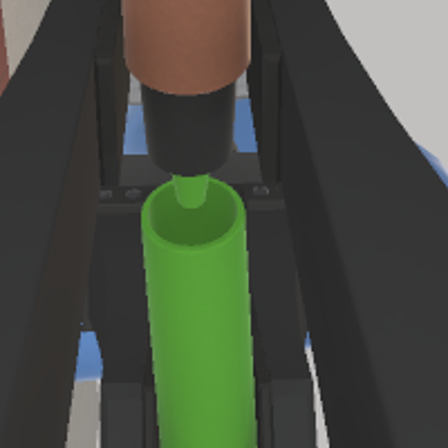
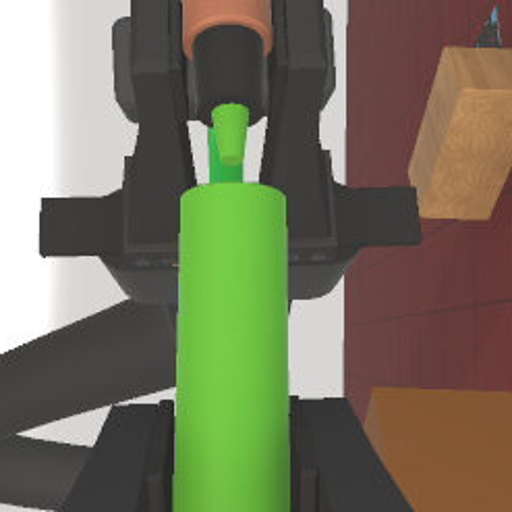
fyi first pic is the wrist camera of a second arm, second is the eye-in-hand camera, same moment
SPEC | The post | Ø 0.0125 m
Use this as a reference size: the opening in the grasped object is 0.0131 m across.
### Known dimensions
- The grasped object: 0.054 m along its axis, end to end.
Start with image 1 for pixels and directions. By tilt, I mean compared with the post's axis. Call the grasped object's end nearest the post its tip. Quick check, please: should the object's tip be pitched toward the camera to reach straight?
Yes

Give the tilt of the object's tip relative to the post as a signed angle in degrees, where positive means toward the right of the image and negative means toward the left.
-2°

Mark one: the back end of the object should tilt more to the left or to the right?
left

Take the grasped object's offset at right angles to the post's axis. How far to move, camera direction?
7.6 mm toward the camera.

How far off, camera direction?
7.6 mm too far from the camera.
